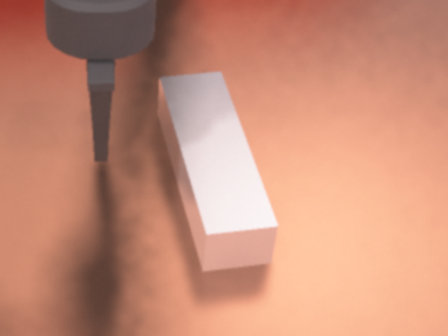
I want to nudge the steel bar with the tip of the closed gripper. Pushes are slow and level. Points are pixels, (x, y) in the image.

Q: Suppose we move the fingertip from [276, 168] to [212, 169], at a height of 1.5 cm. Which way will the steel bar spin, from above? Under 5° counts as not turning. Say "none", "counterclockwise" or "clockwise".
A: clockwise
